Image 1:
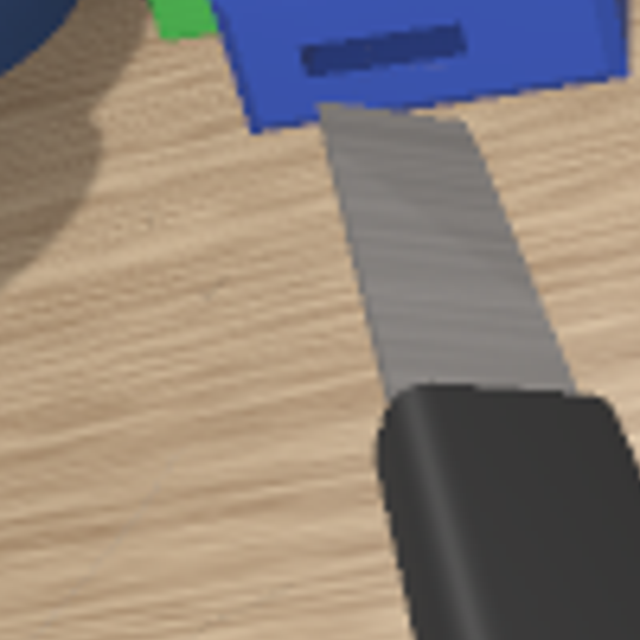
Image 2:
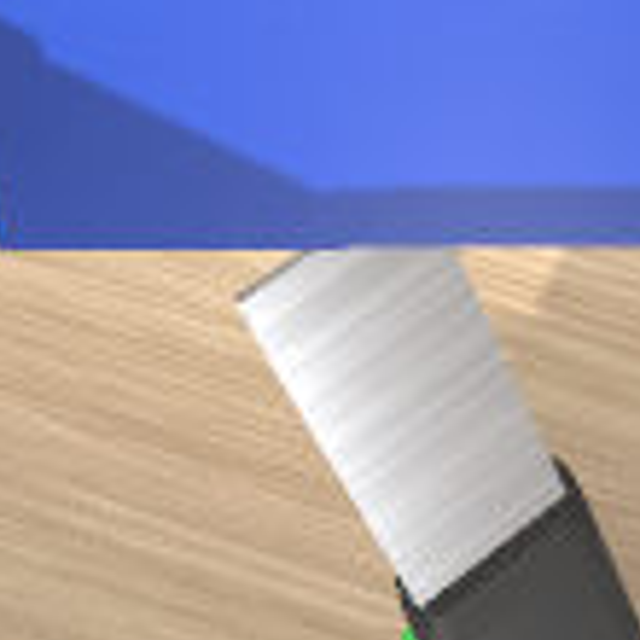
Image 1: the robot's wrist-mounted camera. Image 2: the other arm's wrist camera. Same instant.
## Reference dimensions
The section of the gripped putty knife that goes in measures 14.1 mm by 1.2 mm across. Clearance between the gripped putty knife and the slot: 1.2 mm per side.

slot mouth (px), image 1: [383, 50]
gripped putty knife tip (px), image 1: [392, 113]
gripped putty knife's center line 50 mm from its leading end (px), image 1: [500, 444]
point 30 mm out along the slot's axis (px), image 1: [338, 219]
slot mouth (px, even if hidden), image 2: [288, 124]
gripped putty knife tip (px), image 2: [329, 235]
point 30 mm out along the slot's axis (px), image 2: [296, 368]
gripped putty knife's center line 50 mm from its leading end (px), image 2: [497, 556]
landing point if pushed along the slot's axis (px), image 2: [328, 122]
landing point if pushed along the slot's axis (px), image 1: [408, 48]
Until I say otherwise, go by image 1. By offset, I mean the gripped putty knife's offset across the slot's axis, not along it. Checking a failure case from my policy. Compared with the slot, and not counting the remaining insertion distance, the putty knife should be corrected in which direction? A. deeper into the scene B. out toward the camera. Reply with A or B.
A
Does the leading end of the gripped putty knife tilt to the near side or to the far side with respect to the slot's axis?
far side
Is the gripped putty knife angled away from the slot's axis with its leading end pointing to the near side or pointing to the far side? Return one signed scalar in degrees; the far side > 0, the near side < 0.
6.7
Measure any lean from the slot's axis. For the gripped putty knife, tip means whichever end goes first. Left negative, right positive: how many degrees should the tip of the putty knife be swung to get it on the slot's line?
13.9°
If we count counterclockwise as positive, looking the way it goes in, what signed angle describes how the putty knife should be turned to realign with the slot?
26.3°
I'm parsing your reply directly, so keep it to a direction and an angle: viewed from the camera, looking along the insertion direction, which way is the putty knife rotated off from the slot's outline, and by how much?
clockwise 26.3°
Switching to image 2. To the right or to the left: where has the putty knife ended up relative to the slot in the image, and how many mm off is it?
To the right, 2 mm
